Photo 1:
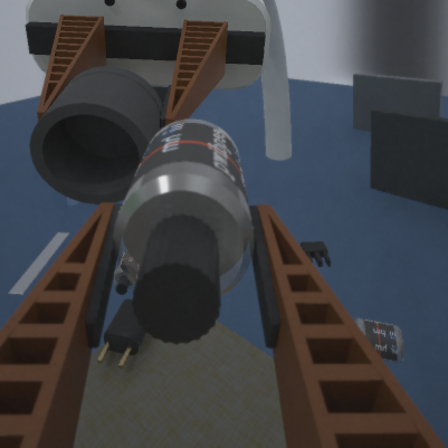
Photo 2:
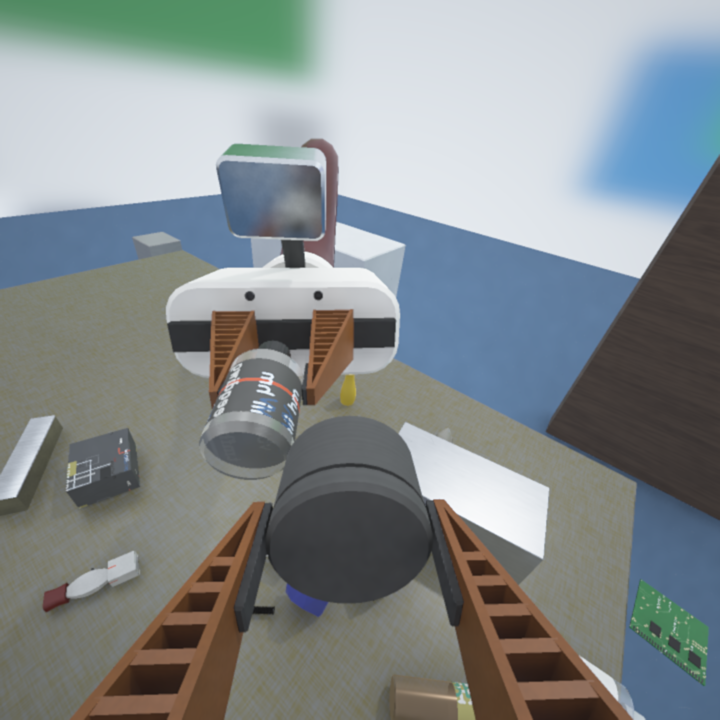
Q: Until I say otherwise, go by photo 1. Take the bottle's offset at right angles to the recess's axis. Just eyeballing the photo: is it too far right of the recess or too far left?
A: It's too far right.
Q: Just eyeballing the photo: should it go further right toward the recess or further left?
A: It should go further left.
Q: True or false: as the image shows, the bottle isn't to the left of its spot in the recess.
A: True
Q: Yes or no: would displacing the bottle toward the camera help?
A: No
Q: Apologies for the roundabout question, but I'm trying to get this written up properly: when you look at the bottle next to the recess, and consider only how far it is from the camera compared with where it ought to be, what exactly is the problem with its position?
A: It's too close to the camera
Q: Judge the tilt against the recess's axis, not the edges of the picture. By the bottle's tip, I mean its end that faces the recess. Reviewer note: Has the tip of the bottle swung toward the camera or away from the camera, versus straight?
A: The tip has swung 15° away from the camera.
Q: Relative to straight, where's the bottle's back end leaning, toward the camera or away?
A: It's leaning toward the camera.
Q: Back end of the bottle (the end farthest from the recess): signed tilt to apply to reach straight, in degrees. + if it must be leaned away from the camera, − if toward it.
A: 15°
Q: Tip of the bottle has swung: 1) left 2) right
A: 2
